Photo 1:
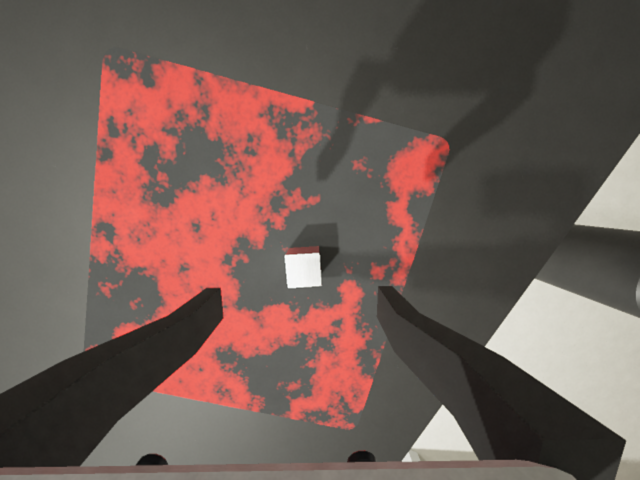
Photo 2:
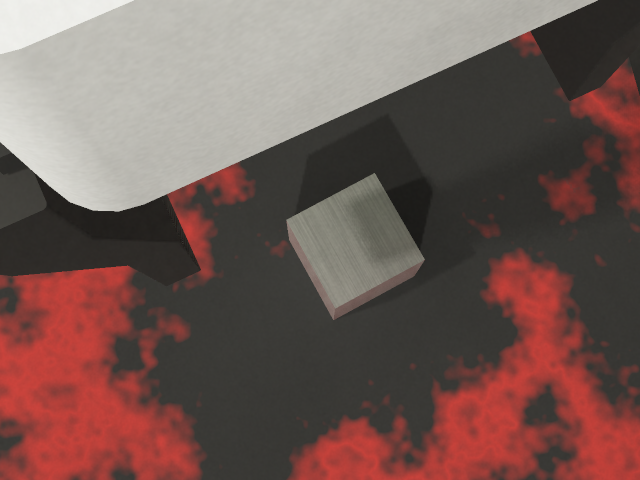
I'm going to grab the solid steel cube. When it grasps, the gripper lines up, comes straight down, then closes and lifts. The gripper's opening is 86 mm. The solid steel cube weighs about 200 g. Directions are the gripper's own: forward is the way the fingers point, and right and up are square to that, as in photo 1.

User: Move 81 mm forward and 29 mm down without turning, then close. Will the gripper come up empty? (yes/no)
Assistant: yes

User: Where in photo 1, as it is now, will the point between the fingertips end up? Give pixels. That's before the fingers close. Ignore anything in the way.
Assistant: (306, 292)

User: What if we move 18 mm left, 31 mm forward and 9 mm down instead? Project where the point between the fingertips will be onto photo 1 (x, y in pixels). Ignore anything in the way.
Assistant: (278, 294)

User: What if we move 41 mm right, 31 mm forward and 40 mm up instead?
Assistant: (364, 223)

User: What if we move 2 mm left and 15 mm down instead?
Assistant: (296, 326)

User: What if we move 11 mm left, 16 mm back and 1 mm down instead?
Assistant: (275, 320)

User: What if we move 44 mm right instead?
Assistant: (379, 301)

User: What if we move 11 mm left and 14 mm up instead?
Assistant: (279, 279)

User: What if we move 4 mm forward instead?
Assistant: (300, 299)
